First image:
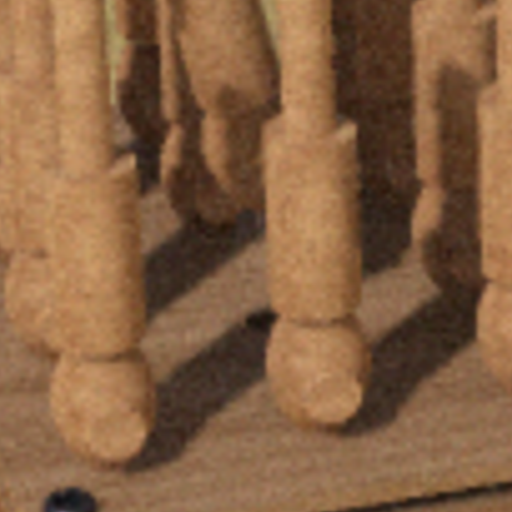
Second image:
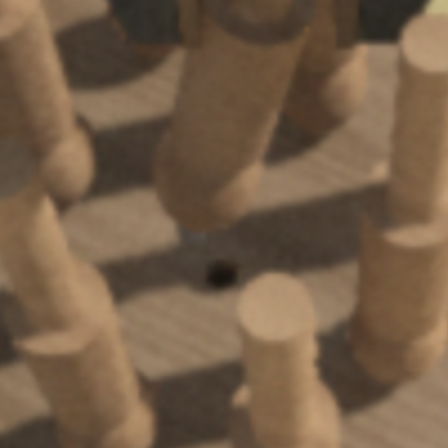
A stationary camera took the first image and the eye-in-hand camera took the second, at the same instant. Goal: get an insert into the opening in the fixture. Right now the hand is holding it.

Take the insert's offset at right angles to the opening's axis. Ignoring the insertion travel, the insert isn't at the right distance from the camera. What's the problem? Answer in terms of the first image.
It's too far from the camera.
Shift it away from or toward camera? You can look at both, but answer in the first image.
Toward
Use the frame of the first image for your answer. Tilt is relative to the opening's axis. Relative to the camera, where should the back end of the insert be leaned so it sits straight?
Away from the camera
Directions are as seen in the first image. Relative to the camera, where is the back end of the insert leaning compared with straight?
Toward the camera
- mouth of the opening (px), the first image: (263, 320)
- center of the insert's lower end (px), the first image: (278, 230)
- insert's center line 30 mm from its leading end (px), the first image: (226, 43)
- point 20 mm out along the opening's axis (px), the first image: (257, 184)
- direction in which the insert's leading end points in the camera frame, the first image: [0.19, 0.81, 0.55]
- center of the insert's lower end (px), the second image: (190, 229)
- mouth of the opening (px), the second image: (221, 273)
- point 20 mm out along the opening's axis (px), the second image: (210, 197)
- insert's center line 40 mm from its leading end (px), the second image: (246, 36)
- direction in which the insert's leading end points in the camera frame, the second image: [-0.20, 0.27, 0.94]
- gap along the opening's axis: 12.1 mm
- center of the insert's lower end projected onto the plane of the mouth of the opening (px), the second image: (198, 274)
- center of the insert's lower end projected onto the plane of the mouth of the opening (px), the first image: (281, 312)
